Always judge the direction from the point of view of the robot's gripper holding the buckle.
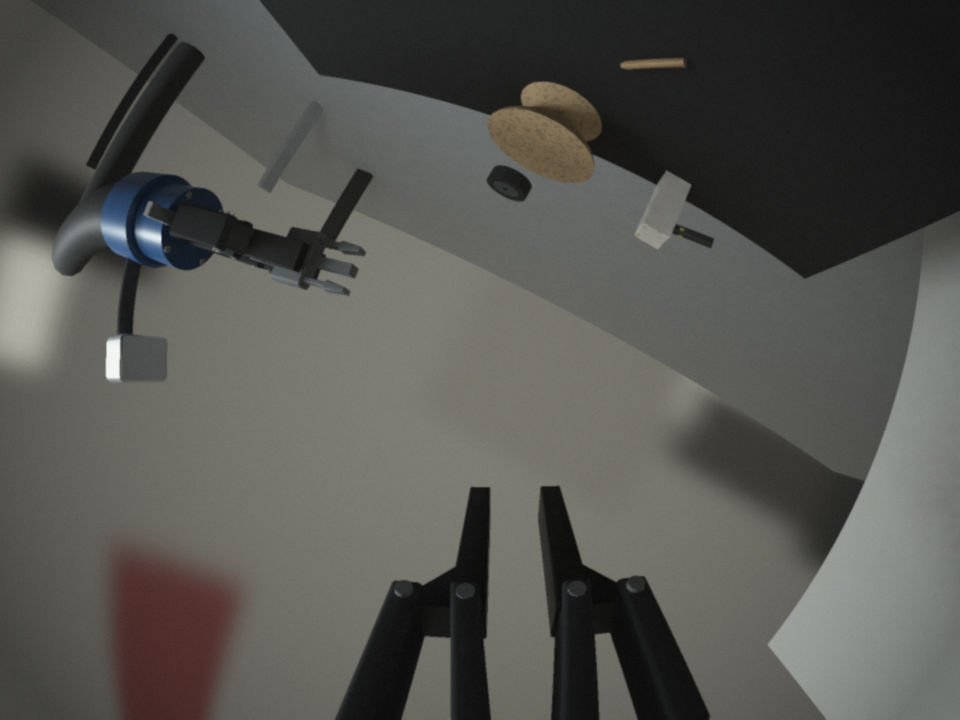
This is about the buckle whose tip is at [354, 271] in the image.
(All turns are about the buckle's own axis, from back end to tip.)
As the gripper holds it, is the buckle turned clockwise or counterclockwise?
counterclockwise
